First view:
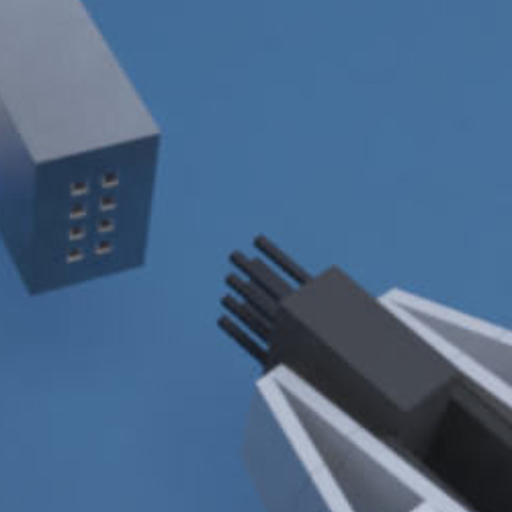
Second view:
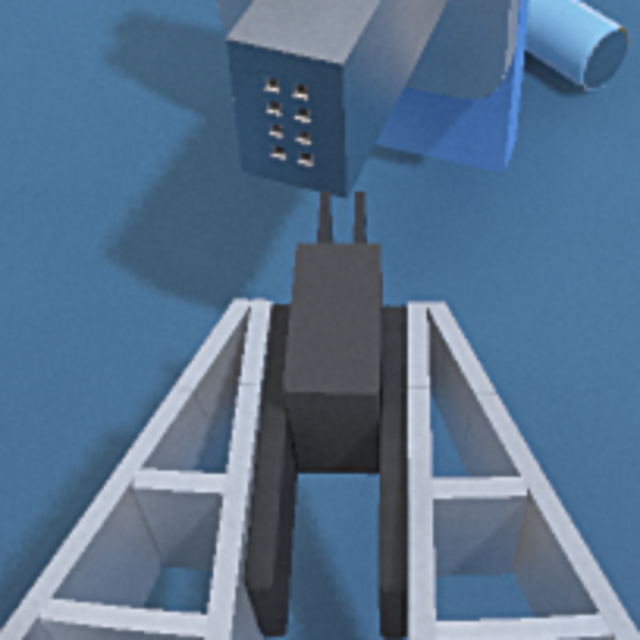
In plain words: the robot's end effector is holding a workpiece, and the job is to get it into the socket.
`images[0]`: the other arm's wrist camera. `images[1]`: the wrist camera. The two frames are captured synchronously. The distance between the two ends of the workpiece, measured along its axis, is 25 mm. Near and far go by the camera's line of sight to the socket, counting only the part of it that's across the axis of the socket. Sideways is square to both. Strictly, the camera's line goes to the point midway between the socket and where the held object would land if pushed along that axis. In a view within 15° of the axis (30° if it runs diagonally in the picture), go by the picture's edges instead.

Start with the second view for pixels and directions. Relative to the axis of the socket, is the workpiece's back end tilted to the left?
no
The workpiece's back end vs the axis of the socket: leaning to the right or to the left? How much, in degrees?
right, 17 deg
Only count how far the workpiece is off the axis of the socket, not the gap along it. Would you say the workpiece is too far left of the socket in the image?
No
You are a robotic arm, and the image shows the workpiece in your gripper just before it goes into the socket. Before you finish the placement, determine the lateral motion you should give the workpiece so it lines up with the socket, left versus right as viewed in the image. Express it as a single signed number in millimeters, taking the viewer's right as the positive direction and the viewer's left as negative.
-11 mm
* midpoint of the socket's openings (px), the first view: (93, 217)
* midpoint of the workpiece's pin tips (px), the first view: (238, 280)
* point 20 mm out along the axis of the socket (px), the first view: (167, 353)
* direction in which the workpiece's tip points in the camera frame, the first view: [-0.64, -0.61, 0.47]
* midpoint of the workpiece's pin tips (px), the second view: (344, 228)
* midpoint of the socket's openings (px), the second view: (288, 122)
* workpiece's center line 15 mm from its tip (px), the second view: (339, 343)
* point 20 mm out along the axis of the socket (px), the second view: (214, 243)
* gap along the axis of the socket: 13 mm
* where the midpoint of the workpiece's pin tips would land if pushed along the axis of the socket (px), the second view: (383, 150)
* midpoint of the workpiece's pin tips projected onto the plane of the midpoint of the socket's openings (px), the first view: (189, 198)
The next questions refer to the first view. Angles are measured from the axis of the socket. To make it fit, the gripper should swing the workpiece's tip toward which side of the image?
Right
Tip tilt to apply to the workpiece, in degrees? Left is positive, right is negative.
-16°
